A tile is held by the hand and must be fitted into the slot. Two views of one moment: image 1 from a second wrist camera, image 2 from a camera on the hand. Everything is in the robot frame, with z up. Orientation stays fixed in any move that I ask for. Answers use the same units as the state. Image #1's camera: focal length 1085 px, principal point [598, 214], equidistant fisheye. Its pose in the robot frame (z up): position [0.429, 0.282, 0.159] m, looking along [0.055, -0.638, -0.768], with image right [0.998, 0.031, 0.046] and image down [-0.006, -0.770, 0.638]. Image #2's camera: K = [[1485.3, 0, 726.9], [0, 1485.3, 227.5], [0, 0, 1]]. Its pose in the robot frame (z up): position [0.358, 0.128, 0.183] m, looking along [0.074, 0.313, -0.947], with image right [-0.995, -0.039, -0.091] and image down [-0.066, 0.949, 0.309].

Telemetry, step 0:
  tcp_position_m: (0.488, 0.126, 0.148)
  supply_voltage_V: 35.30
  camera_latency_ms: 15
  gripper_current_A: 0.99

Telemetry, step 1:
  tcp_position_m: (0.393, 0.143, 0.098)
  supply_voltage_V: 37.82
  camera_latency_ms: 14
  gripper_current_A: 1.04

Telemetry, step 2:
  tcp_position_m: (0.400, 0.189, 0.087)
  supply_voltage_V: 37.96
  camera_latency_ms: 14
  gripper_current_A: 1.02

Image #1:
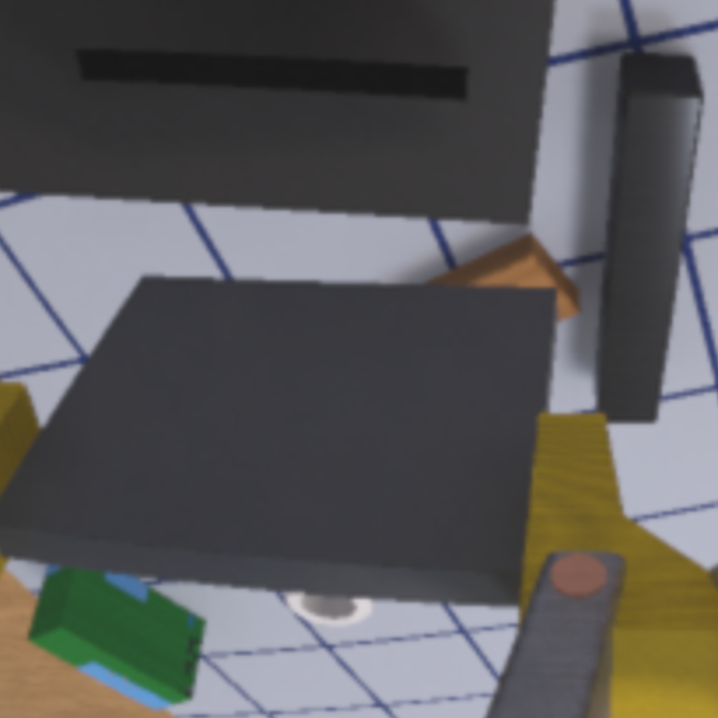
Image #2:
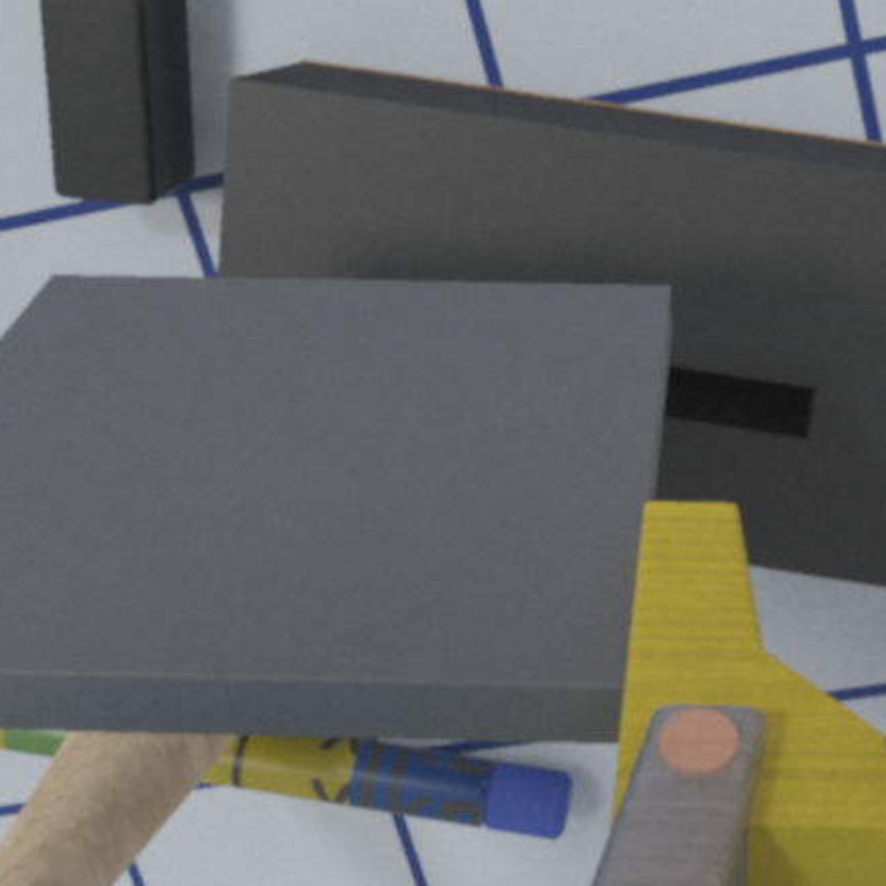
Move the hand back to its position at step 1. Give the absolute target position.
(0.393, 0.143, 0.098)
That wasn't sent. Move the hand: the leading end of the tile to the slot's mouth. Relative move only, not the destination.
(-0.013, 0.019, -0.028)
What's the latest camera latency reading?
14 ms
